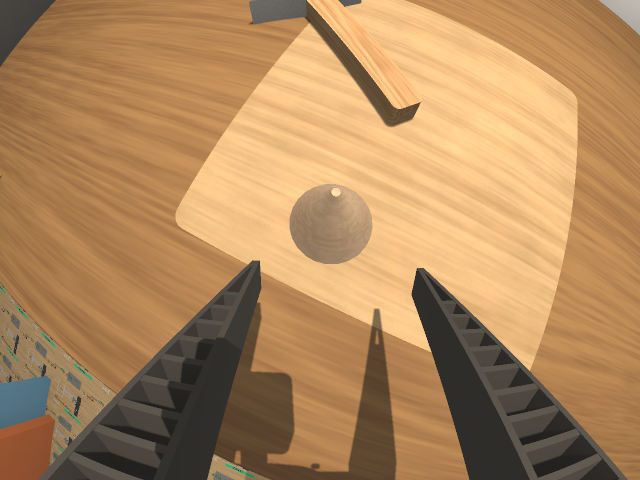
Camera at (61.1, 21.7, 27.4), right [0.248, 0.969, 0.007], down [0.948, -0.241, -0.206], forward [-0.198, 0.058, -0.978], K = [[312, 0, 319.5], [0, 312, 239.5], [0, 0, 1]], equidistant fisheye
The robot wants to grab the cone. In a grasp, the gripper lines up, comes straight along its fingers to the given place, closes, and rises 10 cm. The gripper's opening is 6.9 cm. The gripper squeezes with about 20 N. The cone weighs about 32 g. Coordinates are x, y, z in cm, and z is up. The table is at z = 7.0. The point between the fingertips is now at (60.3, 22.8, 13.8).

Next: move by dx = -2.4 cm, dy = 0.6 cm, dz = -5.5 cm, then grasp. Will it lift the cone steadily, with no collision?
No.

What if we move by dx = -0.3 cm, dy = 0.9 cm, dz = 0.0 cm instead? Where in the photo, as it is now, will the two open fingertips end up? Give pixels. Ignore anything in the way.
(278, 264) and (430, 270)

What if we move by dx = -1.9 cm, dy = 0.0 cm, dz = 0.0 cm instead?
(252, 234) and (402, 242)

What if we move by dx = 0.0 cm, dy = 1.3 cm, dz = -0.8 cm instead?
(289, 270) and (432, 275)

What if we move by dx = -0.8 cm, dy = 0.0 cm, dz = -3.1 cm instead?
(268, 265) and (393, 271)

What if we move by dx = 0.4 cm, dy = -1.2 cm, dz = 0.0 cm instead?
(238, 290) and (392, 297)

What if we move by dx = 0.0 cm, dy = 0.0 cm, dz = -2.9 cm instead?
(270, 280) and (398, 285)

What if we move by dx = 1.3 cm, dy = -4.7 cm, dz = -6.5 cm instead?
(216, 319) and (319, 327)
